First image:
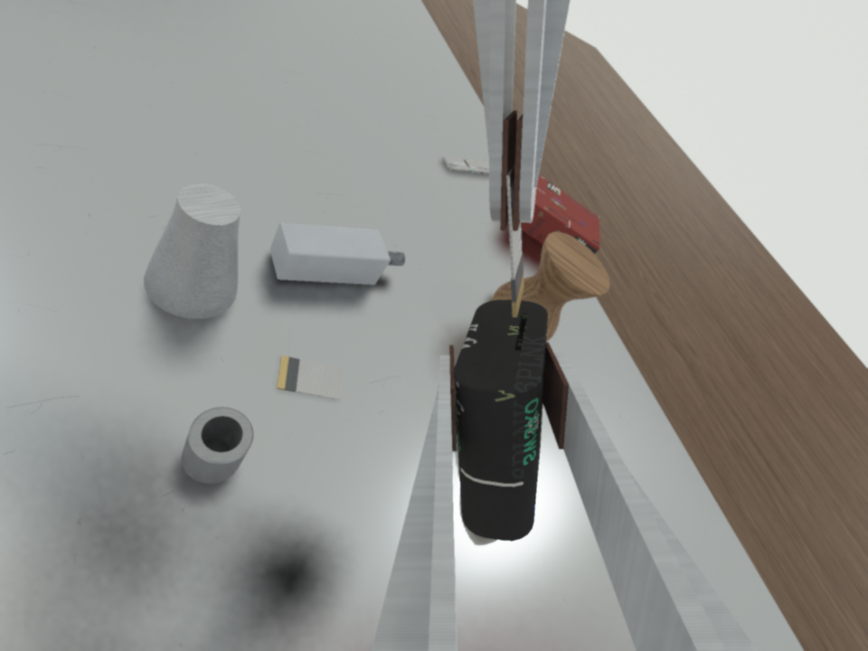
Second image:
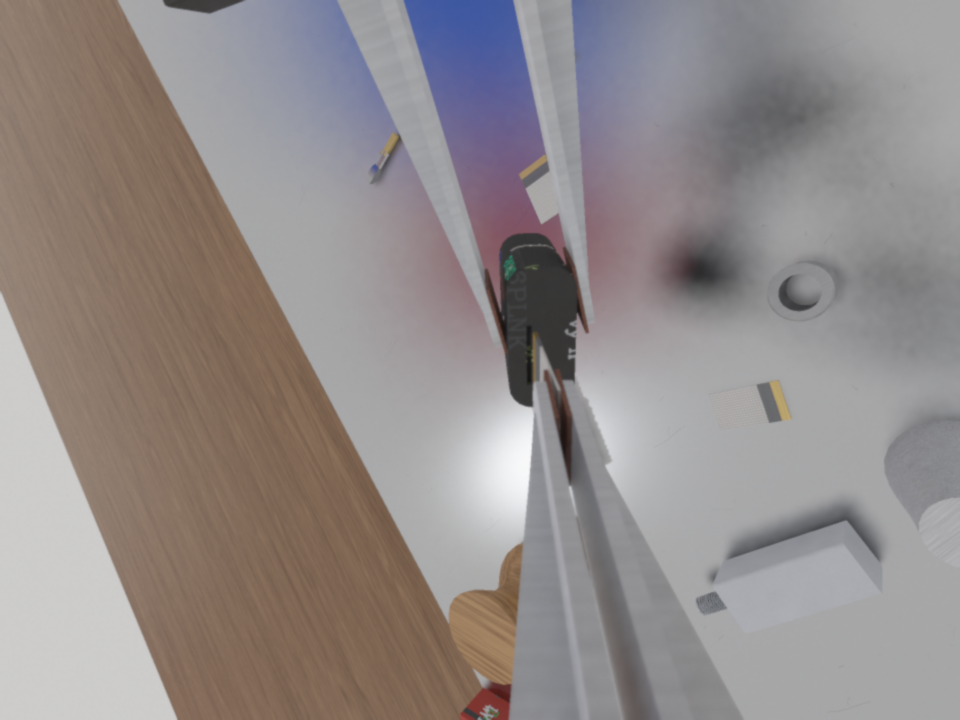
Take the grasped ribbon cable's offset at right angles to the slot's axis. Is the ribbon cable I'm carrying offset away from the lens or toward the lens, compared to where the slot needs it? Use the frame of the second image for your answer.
It's offset toward the lens.

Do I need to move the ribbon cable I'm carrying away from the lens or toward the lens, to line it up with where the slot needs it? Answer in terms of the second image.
I need to move it away from the lens.

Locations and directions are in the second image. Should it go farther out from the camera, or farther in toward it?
Farther out from the camera, 2 mm.

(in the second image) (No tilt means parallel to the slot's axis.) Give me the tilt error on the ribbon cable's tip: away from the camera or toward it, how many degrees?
Toward the camera, 3°

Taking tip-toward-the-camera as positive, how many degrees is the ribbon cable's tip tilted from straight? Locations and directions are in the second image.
3 degrees

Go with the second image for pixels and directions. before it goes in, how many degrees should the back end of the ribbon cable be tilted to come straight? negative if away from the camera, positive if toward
+3°

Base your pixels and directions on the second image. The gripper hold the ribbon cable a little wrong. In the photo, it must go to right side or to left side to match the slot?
Left side

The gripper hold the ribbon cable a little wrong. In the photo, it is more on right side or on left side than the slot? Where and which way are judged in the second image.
Right side

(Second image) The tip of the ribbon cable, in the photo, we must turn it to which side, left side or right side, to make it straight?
right

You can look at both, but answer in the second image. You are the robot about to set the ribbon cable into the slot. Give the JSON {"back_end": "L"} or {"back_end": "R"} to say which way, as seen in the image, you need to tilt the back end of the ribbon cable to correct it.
{"back_end": "L"}
